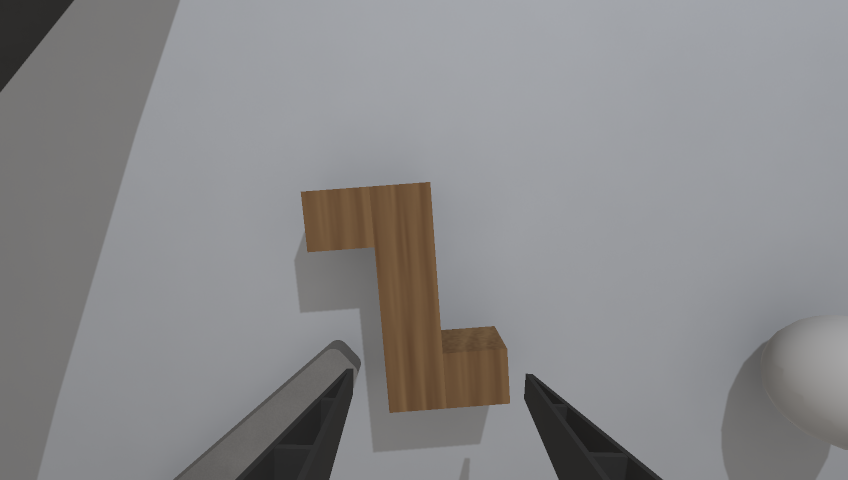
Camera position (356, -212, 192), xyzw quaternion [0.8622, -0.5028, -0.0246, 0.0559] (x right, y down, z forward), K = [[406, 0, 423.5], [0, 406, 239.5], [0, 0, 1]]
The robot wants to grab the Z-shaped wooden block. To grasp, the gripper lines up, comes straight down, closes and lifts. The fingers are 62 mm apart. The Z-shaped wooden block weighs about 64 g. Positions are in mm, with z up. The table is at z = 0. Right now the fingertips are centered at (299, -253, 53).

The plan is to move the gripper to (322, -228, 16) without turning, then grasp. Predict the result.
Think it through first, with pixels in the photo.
Open fingertips: (341, 273) and (481, 278)
Their height above the table: 16 mm
Way in: clear.
The fingers overlap it by 13 mm from their tips.
Width at the pads: 25 mm
Once gripped, the pads press on it about 5° from head-on.
Weight: about 64 g
Center of mass: (409, 292), 8 mm horizontally from the middle of where it's gripped
The pads can hold that.
Answer: It's held firmly, and lifts cleanly.

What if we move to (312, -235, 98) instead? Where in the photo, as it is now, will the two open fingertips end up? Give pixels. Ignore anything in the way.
(285, 389) and (538, 396)

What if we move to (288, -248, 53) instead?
(327, 401) and (498, 406)

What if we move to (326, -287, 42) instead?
(468, 351) and (627, 355)

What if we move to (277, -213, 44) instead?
(237, 368) and (400, 373)

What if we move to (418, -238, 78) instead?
(500, 31) and (728, 41)

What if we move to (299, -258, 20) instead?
(375, 351) and (515, 355)

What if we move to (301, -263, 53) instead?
(379, 391) and (550, 395)
